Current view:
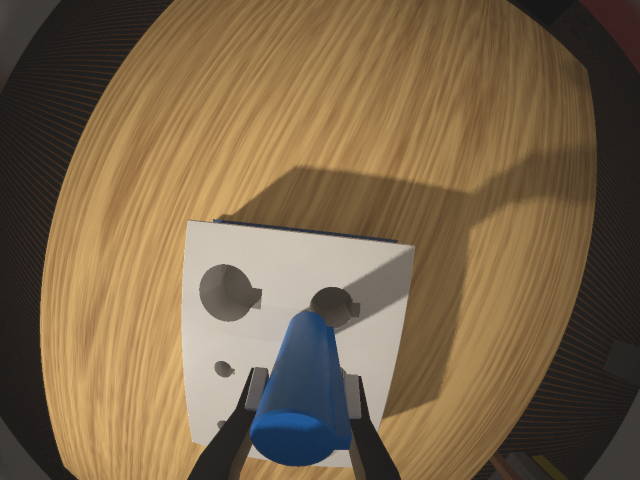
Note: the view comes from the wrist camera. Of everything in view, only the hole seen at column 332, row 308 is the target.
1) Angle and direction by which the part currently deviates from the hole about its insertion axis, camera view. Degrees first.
2° counterclockwise
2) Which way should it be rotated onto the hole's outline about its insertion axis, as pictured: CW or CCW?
CW
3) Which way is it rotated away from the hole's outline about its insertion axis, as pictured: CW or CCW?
CCW
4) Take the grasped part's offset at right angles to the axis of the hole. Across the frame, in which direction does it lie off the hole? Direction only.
left
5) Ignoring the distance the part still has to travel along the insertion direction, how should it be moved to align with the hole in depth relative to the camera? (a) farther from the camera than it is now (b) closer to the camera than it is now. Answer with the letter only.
b
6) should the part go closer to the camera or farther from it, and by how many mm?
closer to the camera, 15 mm
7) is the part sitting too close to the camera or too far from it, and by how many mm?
too far from the camera, 15 mm
